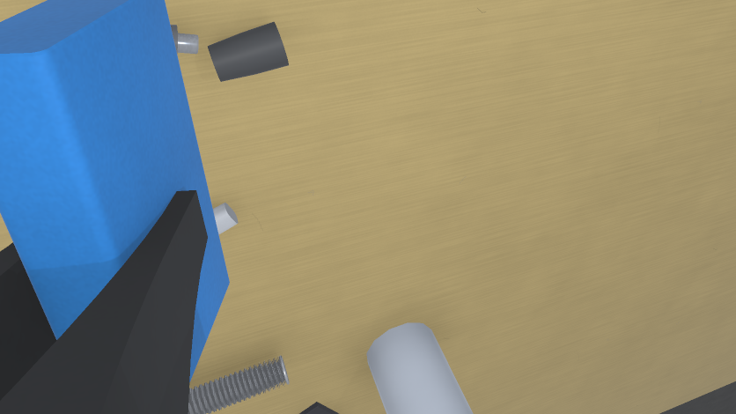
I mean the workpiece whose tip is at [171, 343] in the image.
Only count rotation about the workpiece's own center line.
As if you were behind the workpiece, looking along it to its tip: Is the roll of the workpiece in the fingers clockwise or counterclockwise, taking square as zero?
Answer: clockwise
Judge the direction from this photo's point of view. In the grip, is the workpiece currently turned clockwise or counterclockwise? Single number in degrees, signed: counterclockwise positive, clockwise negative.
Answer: -4.7
